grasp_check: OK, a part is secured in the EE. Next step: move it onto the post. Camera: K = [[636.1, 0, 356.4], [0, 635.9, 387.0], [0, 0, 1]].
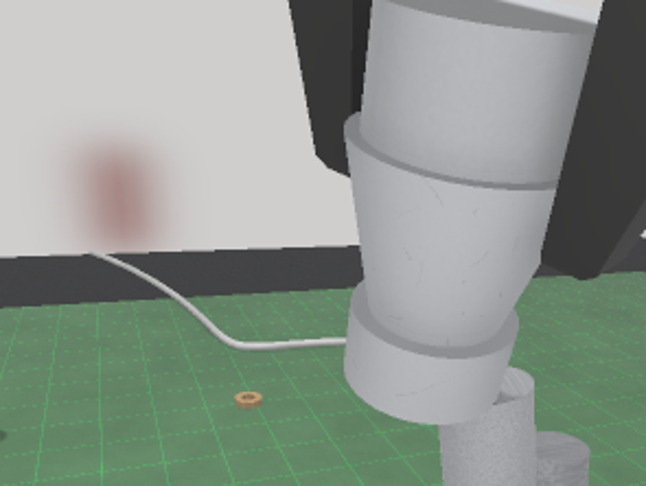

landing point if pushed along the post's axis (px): (424, 403)
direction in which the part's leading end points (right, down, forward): [-0.10, 0.78, 0.62]
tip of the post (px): (483, 383)
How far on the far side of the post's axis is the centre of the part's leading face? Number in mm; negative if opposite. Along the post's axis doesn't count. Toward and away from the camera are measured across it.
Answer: -6
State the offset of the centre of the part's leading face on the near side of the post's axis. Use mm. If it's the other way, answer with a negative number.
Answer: +6
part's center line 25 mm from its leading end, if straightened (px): (407, 219)
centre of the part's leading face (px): (421, 373)
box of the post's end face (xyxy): [435, 364, 534, 405]
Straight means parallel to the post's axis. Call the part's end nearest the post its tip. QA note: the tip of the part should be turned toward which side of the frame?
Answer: Right
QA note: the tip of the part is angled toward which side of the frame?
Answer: Left
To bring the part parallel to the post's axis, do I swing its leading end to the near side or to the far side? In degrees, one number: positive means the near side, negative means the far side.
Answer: +13.3
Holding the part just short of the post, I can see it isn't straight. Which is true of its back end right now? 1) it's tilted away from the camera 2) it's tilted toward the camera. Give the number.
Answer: 2
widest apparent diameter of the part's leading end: 158 px
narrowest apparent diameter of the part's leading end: 93 px
